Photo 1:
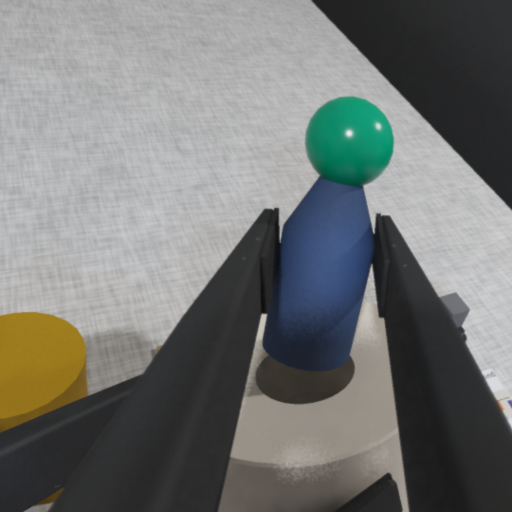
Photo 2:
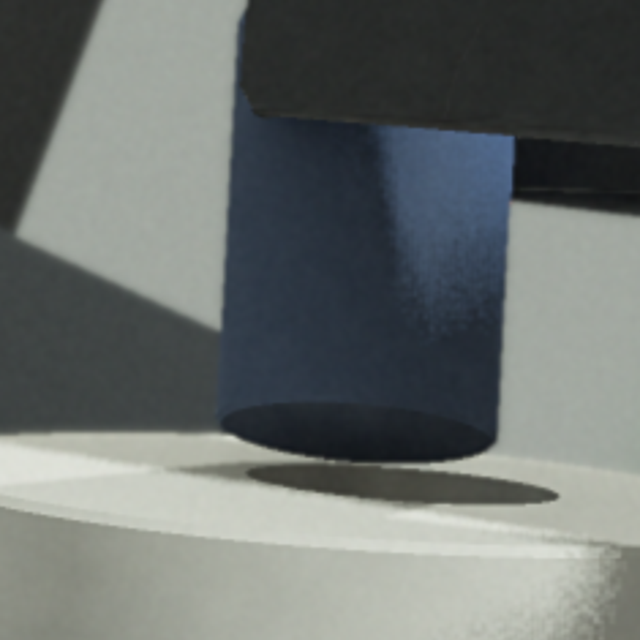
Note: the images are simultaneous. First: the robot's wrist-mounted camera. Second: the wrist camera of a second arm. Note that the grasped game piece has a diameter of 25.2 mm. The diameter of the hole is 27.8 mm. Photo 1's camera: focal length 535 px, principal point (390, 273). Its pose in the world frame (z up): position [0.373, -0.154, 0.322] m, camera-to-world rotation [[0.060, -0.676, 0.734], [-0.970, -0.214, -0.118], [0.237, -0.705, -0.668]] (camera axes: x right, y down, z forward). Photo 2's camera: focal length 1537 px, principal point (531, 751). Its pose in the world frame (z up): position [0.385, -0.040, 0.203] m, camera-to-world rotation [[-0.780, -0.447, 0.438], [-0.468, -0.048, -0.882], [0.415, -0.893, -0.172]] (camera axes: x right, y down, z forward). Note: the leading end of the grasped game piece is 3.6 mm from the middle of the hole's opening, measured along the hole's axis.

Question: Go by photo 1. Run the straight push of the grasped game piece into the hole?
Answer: No. Swing the grasped game piece's back end 15 deg left and 7 deg to the near side, pivoting on its leading end. Move the grasped game piece 5.1 mm to the near side. Then slide it straight in.
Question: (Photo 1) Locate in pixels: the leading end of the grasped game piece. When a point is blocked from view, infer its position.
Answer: (306, 349)
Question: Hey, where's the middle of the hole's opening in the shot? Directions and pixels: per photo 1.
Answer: (305, 370)
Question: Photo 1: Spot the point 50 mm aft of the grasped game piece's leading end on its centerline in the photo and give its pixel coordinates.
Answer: (341, 179)
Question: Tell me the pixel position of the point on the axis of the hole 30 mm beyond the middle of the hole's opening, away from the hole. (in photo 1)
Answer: (296, 277)
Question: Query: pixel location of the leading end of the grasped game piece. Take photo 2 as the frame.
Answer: (358, 435)
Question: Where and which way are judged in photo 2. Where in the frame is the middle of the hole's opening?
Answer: (404, 483)
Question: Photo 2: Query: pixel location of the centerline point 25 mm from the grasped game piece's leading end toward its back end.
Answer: (372, 159)
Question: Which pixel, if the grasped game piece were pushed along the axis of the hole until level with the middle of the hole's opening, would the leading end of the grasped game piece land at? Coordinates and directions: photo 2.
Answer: (356, 476)
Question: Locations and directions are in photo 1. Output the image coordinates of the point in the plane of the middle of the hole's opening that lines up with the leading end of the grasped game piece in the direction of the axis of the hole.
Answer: (307, 359)
